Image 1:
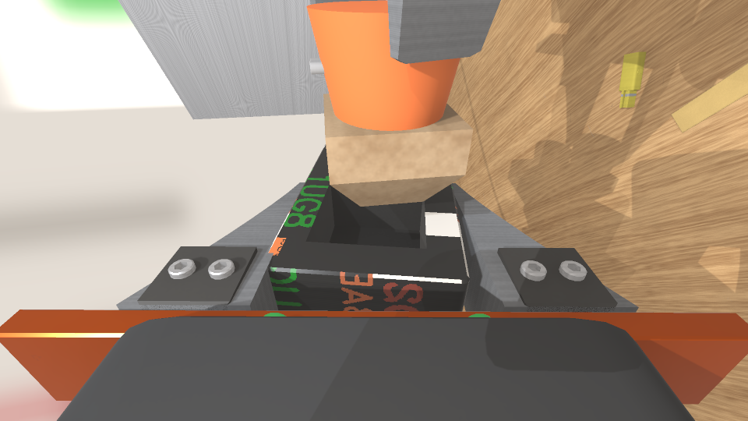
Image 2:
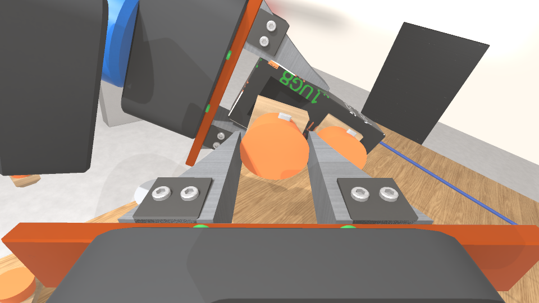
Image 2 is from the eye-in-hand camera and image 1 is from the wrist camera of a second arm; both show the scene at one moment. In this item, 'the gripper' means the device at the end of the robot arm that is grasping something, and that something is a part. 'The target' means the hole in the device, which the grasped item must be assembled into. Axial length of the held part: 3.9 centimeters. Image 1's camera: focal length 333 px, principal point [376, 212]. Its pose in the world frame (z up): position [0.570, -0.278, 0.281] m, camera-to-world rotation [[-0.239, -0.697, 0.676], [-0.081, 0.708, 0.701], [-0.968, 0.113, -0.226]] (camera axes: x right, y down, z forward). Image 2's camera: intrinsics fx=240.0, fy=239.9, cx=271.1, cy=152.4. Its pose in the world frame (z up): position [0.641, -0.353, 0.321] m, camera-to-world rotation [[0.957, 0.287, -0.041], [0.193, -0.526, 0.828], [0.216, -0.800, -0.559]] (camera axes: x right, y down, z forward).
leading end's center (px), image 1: [386, 187]
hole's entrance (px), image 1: [371, 210]
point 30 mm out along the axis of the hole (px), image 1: [370, 95]
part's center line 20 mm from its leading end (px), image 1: [388, 108]
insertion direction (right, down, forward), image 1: [0.00, 0.82, 0.58]
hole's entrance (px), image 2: [278, 108]
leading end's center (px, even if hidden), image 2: [274, 117]
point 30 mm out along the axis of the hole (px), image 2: [278, 130]
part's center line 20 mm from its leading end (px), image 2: [274, 133]
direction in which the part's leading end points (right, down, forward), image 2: [0.01, -0.54, 0.84]
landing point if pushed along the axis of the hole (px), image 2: [274, 113]
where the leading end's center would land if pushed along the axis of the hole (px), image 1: [386, 211]
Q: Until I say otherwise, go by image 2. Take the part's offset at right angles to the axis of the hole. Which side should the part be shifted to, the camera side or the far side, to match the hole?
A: The camera side, 3.2 mm.
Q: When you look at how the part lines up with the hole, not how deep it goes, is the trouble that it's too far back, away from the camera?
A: Yes
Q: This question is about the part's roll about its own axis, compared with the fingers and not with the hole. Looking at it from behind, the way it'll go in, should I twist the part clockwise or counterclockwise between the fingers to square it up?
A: counterclockwise
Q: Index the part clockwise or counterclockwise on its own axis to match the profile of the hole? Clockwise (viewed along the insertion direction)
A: clockwise
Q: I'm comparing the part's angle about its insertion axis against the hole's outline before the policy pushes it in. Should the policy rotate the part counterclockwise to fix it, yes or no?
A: No.
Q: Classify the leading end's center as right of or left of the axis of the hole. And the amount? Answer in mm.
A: 2.3 mm left
